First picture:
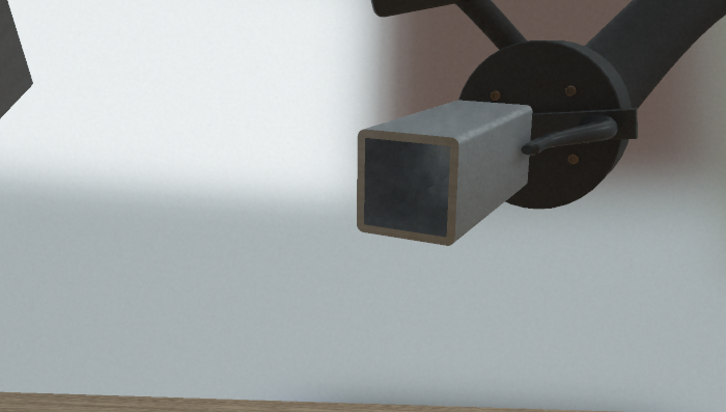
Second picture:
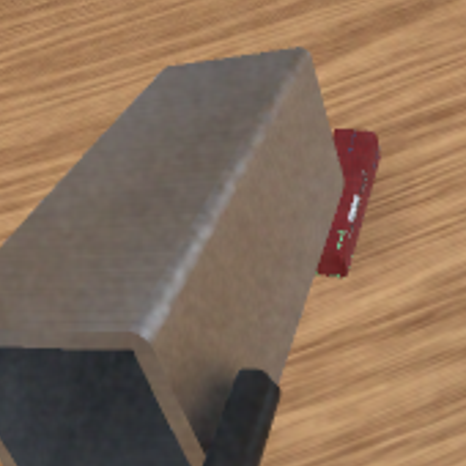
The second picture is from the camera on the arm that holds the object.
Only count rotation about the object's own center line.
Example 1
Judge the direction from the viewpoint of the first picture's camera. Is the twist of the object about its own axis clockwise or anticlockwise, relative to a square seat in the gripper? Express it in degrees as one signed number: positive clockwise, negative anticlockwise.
7
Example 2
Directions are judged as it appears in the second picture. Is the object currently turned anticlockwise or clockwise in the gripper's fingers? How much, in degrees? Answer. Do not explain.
7 deg anticlockwise
